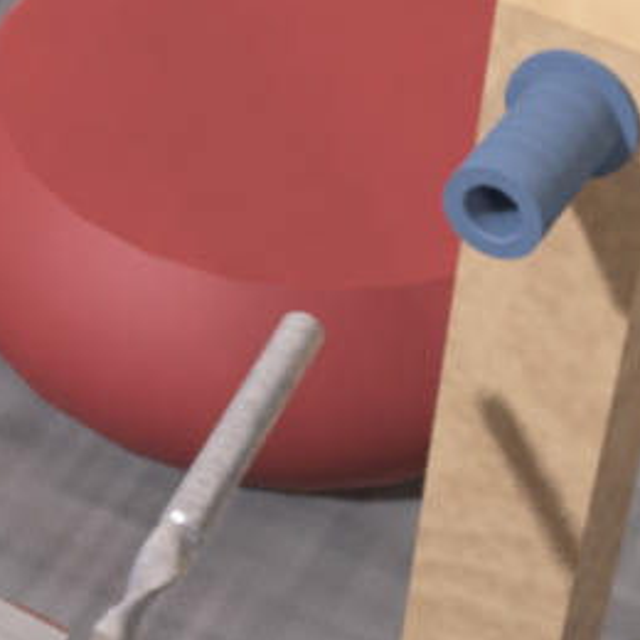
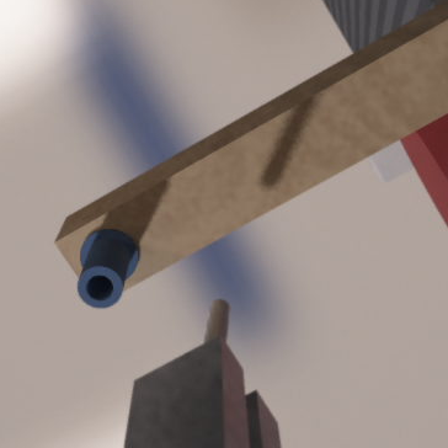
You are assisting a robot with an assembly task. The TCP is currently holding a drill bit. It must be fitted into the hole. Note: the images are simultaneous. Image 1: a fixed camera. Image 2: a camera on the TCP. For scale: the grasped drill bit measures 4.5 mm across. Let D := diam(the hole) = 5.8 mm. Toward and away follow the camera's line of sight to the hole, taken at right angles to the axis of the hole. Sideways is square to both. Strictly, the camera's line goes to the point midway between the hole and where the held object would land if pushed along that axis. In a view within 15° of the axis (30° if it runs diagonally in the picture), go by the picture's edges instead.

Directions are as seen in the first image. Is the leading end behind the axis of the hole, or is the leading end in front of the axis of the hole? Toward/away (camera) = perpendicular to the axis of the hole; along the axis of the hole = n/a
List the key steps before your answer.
The first image: leading end at (304, 327), hole at (492, 213)
The second image: leading end at (219, 308), hole at (100, 287)
Let g be the gap along the axis, d the offset away from the first image's camera, and s the offset to the right in the first image
s ≈ -6.9 mm
In the first image it looks 20.6 mm out along the axis: 0.7 g + 0.72 d + 0.02 s = 20.6
In the second image it looks 26.7 mm across the axis (right is positive): 0.91 d - 0.4 s = 26.7
Solving: g = 2.6 mm, d = 26.3 mm
Answer: Behind
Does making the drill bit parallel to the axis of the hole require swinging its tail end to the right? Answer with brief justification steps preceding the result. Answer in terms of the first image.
Leading end at (304, 327)
30 mm back along its center line: (178, 536)
If it were straight, that would be at (140, 518)
The difference has a component of 40.7 px to the right
At about 11.11 px/mm, that's 40.7 / 11.11 = 3.7 mm
Its tail end leans asin(3.7 / 30) = 7° that way, so its leading end points to the left
Answer: No
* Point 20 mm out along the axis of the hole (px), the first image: (391, 339)
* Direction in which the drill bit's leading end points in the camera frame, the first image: [0.37, -0.53, 0.77]
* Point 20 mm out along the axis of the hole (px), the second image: (87, 329)
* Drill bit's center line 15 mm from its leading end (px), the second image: (216, 332)
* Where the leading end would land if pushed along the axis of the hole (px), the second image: (219, 302)
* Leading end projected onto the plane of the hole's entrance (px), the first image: (318, 311)
